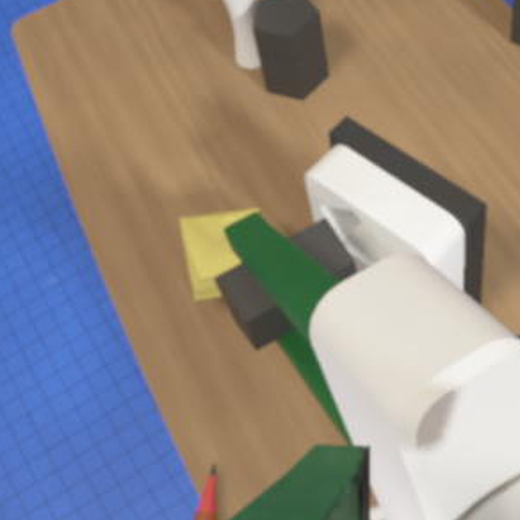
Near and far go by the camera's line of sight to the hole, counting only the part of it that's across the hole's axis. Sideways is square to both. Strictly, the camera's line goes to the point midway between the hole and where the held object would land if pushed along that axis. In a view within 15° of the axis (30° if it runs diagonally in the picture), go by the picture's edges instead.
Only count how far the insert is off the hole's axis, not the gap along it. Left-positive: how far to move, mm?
-1.0 mm
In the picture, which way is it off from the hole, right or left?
left
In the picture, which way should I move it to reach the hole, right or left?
right
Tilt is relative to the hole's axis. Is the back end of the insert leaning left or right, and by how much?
Left, 15.8°
